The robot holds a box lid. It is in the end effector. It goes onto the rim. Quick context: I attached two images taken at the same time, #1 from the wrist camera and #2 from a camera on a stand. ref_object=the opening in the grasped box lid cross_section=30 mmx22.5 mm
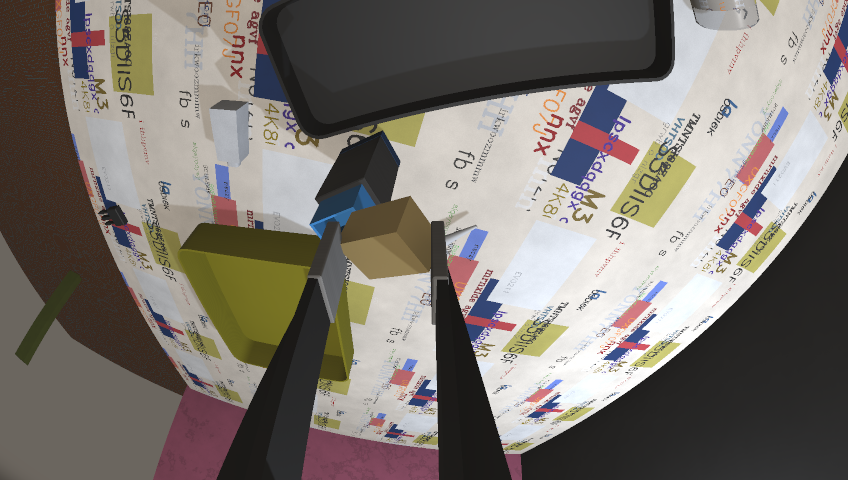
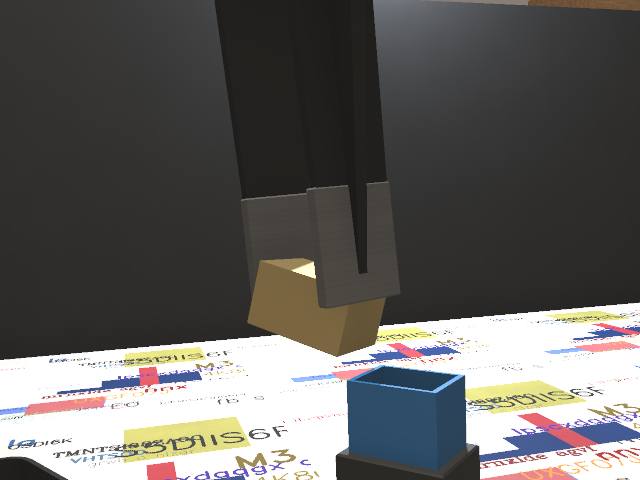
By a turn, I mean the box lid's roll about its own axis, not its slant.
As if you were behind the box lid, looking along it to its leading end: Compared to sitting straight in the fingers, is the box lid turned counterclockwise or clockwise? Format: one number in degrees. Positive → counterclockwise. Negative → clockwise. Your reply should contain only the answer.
+30

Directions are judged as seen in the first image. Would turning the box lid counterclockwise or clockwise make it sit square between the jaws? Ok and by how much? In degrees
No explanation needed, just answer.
clockwise, 30°

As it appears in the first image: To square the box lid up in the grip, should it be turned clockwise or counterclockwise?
clockwise
